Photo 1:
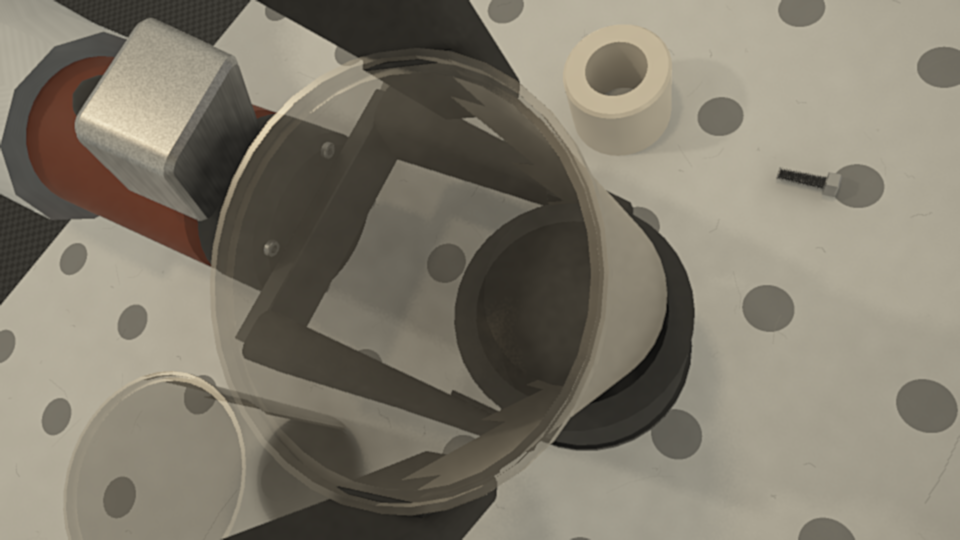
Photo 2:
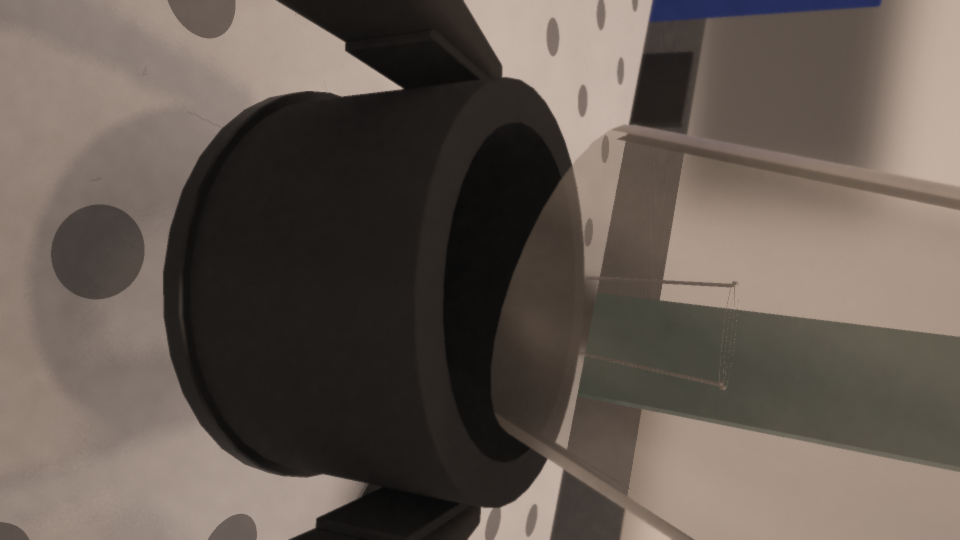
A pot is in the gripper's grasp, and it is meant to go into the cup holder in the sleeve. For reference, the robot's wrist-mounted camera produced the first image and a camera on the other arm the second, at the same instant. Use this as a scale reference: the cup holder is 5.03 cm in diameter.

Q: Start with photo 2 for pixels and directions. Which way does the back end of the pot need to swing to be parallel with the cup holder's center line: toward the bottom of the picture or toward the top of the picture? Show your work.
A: Leading end at [585, 286]
30 mm back along its center line: [800, 373]
If it were straight, that would be at [817, 294]
The difference has a component of 78.7 px toward the bottom of the picture
At about 8.07 px/mm, that's 78.7 / 8.07 = 9.8 mm
Its back end leans asin(9.8 / 30) = 19° that way, so its leading end points toward the top of the picture
Answer: up

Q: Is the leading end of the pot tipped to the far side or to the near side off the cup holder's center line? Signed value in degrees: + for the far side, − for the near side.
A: +4
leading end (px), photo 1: [568, 294]
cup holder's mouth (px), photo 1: [569, 308]
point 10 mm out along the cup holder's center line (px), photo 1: [564, 296]
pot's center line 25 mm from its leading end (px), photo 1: [534, 291]
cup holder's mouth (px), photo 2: [524, 291]
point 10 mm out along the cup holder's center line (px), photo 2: [588, 294]
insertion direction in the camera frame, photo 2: [-0.90, -0.02, 0.44]
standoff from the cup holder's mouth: 9.3 mm
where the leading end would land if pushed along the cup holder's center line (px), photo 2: [525, 284]
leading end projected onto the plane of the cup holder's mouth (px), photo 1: [572, 305]

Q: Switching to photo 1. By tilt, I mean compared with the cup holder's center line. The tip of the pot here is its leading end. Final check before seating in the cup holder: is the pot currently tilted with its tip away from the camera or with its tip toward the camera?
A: It is tilted with its tip 12° away from the camera.

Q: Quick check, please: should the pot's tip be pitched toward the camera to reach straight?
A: Yes
